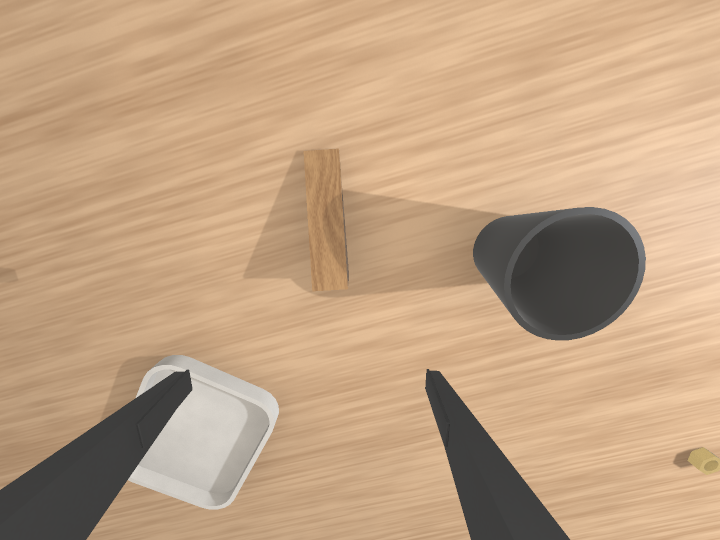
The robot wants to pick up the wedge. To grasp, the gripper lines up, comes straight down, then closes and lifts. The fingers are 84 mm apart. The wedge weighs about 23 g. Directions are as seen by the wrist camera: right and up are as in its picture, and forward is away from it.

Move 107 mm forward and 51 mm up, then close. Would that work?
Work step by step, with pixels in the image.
Open fingertips: (275, 254) and (392, 253)
Their height above the table: 13 mm
Way in: clear.
The fingers overlap it by 13 mm from their tips.
Width at the pads: 24 mm
Once gripped, the pads press on it about 5° from head-on.
Weight: about 23 g
Center of mass: (328, 236), 12 mm horizontally from the middle of where it's gripped
The pads can hold that.
Answer: Yes

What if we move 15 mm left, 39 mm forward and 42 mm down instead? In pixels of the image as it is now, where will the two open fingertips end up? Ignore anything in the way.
(205, 435) and (376, 434)
